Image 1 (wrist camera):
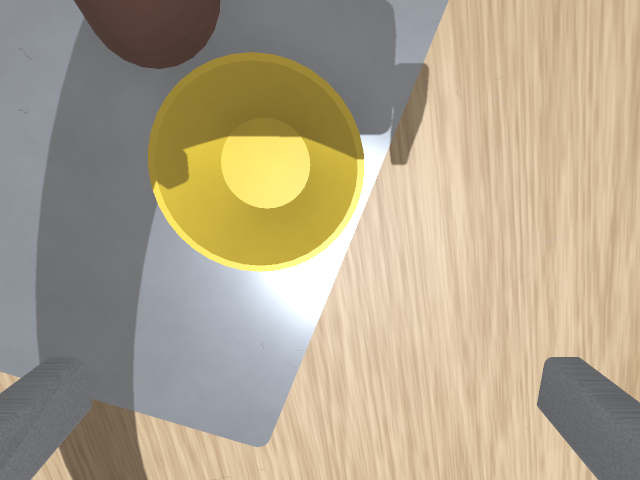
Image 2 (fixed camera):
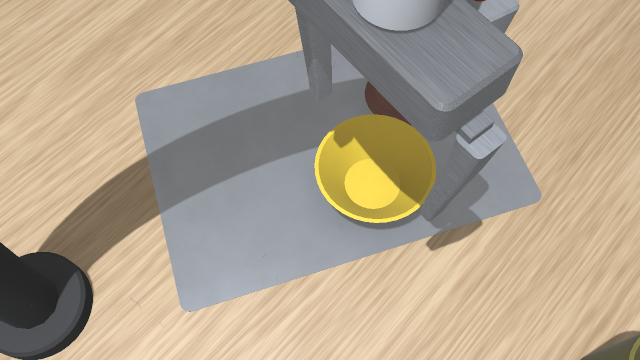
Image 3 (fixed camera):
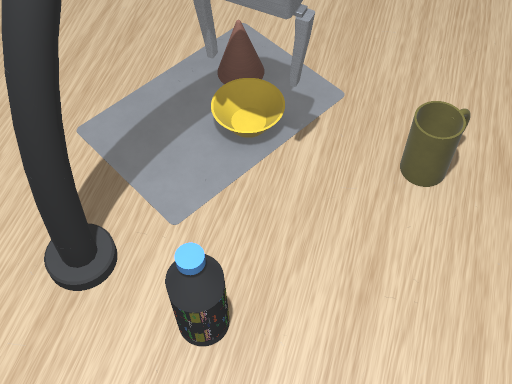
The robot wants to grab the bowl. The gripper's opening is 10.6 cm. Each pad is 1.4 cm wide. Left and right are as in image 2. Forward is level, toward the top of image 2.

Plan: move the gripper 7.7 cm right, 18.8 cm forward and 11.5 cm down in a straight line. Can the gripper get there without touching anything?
Yes.
